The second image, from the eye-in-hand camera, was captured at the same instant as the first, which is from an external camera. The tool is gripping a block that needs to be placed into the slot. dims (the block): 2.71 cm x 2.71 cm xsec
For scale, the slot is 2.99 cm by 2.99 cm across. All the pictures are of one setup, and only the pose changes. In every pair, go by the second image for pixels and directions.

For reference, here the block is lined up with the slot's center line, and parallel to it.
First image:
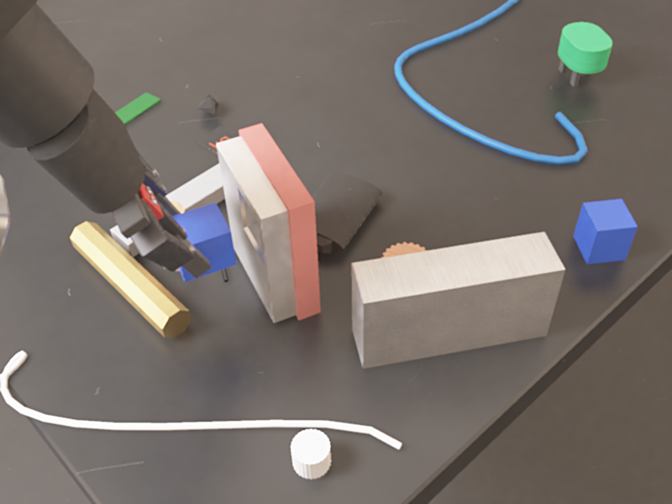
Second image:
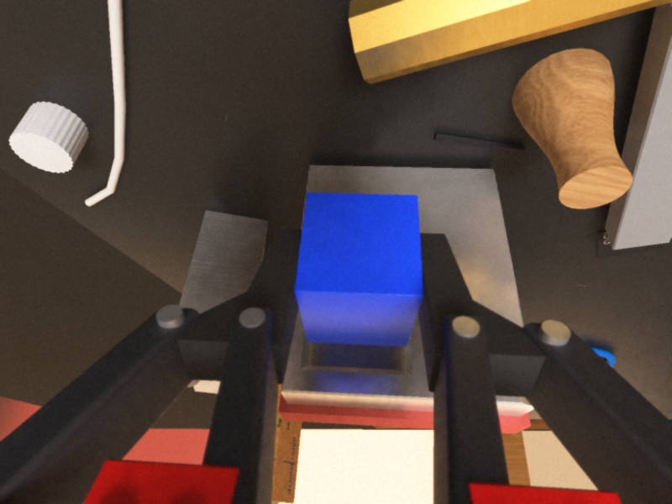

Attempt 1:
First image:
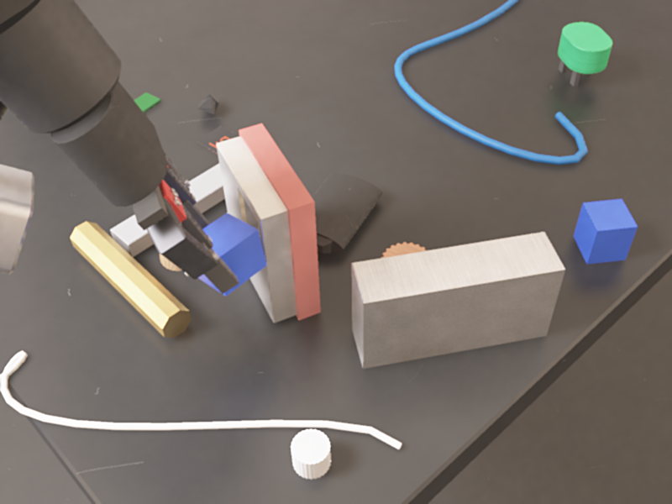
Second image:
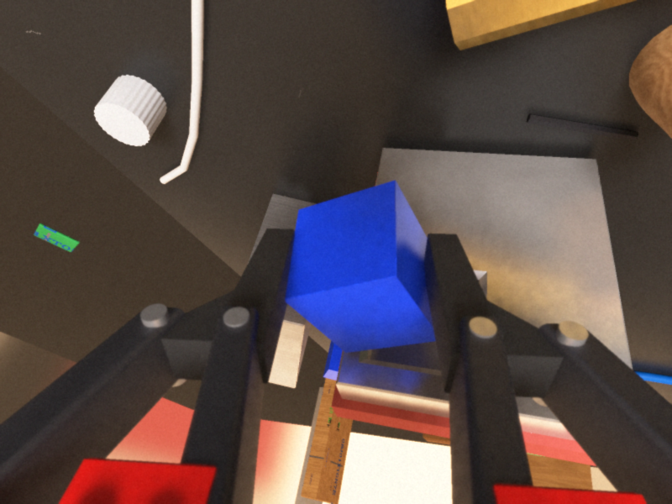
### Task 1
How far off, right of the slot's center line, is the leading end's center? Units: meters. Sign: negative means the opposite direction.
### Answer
-0.0099

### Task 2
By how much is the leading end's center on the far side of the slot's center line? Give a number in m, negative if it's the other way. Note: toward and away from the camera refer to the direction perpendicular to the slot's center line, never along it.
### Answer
0.0004
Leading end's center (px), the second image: (391, 302)
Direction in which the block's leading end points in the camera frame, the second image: [0.46, 0.55, 0.70]
